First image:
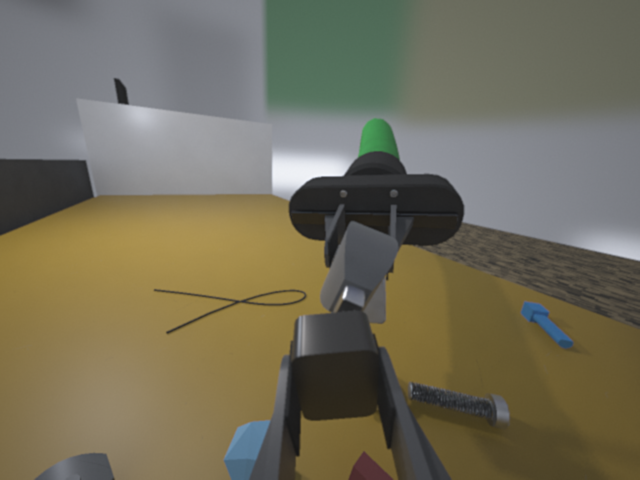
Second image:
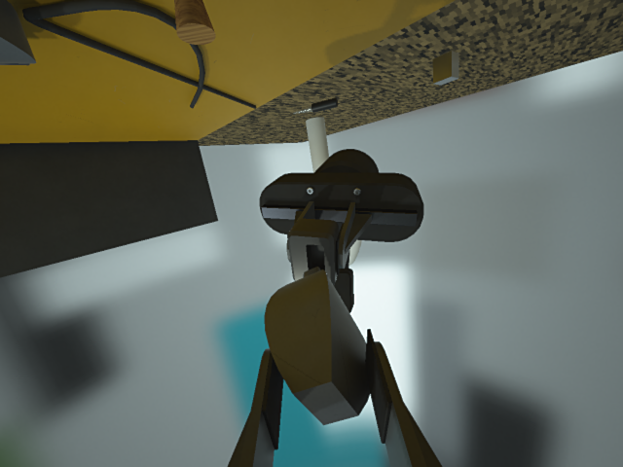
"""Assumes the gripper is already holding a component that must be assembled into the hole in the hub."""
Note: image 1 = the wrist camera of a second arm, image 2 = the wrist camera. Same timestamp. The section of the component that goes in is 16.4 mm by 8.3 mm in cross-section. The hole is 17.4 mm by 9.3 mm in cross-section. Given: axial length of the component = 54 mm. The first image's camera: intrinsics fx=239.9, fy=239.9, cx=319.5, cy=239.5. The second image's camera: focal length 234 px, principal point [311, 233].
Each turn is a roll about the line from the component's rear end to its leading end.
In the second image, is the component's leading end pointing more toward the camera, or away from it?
Away
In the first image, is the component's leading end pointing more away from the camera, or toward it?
Toward
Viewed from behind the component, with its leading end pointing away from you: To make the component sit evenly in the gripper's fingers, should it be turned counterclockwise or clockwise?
Clockwise
